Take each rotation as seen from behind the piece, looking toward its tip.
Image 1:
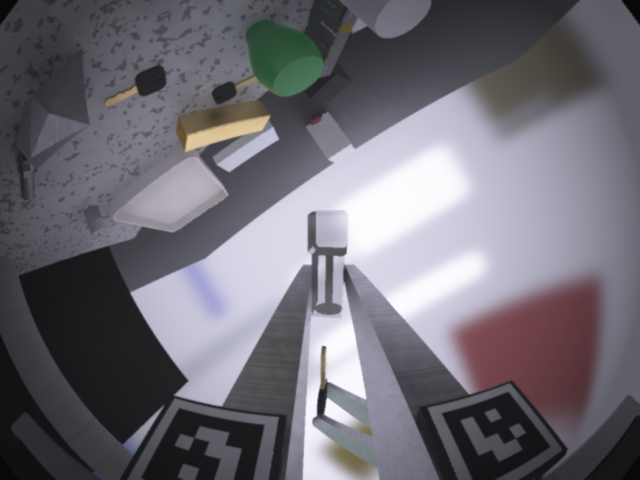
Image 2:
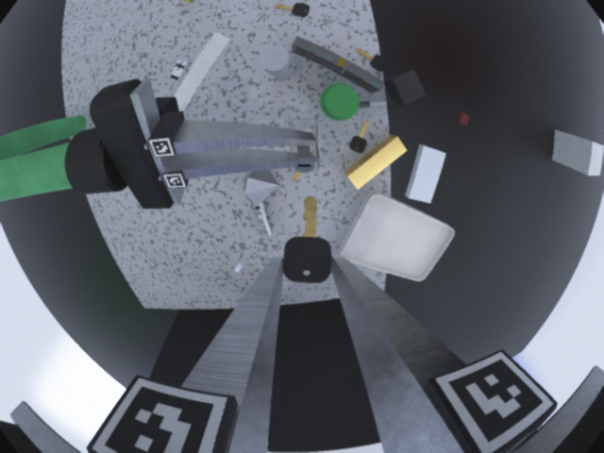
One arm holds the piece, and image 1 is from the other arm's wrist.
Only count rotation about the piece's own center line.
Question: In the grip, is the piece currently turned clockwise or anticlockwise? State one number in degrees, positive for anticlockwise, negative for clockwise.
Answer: 0.0
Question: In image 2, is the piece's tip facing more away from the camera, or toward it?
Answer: Away
